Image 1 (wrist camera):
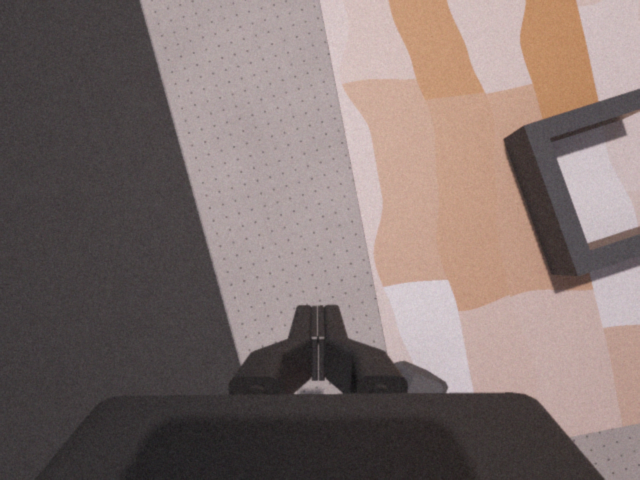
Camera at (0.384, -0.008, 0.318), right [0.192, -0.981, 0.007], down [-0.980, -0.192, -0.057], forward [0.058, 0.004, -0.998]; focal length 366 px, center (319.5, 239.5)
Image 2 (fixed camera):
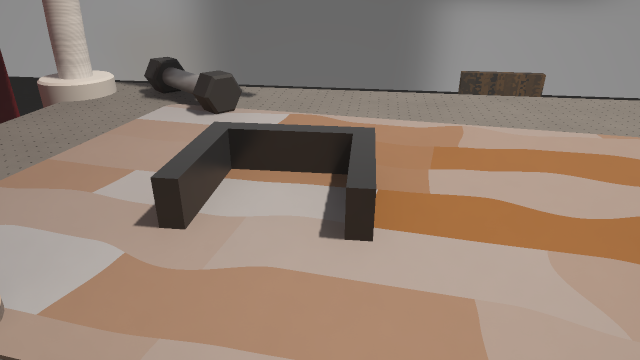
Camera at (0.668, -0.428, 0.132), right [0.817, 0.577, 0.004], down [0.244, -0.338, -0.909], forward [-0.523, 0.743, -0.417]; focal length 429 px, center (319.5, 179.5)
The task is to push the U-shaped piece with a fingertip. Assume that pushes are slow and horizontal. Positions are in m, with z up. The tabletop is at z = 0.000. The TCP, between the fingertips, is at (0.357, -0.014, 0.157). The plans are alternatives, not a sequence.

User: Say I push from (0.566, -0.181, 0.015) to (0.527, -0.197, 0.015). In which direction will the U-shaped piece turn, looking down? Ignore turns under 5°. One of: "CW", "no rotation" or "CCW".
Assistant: no rotation

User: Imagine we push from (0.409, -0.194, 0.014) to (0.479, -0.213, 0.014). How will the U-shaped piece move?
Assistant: It slides, and turns counterclockwise by about 15° (seen from above).

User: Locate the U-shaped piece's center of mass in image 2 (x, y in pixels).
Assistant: (284, 163)

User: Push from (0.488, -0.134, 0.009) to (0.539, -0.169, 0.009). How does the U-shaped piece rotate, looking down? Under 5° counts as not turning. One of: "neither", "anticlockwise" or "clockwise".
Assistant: clockwise

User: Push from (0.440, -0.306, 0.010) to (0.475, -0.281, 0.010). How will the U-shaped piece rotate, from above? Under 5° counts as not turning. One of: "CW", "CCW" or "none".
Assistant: CCW

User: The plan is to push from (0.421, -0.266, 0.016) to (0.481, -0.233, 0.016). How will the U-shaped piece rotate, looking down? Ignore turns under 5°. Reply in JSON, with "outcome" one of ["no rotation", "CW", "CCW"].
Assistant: {"outcome": "CCW"}

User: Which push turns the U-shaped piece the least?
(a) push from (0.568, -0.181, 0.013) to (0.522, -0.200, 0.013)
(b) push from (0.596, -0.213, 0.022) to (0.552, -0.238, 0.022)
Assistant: (a)

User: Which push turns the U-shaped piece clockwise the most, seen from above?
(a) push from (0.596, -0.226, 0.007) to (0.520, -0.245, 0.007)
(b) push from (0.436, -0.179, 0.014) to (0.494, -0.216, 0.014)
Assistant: (a)
